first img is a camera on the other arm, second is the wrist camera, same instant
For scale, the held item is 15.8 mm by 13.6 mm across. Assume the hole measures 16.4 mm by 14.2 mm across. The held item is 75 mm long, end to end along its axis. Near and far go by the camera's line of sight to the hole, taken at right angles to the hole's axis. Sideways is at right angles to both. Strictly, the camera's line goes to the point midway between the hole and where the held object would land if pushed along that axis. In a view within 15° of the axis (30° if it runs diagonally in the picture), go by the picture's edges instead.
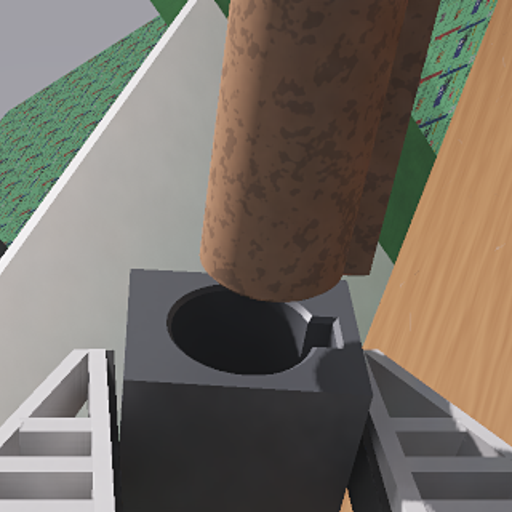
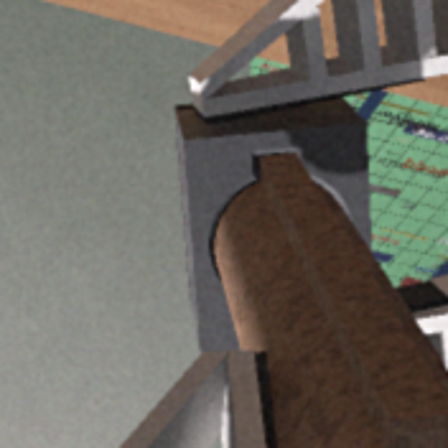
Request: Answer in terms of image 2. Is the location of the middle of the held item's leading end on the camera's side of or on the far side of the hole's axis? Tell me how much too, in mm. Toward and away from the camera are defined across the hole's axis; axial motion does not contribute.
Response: 2 mm to the camera's side
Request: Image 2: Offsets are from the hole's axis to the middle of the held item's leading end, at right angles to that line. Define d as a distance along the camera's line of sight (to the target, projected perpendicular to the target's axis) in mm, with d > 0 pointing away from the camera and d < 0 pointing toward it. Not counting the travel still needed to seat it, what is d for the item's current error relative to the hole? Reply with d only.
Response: -2
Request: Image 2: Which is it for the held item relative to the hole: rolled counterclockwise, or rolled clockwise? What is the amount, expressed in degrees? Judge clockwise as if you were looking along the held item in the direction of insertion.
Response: 0°
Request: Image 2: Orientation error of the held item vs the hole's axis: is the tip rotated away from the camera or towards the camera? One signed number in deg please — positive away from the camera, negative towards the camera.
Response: 0
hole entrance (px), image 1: (242, 326)
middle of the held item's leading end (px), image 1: (270, 264)
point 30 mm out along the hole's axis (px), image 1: (290, 27)
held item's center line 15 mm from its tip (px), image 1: (296, 117)
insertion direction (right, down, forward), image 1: [-0.01, 0.75, 0.66]
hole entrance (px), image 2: (281, 242)
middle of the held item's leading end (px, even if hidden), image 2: (282, 243)
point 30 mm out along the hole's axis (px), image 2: (318, 326)
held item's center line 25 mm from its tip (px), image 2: (315, 314)
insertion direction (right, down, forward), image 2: [-0.01, -0.36, 0.93]
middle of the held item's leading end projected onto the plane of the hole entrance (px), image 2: (275, 226)
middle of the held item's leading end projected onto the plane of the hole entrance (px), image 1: (259, 324)
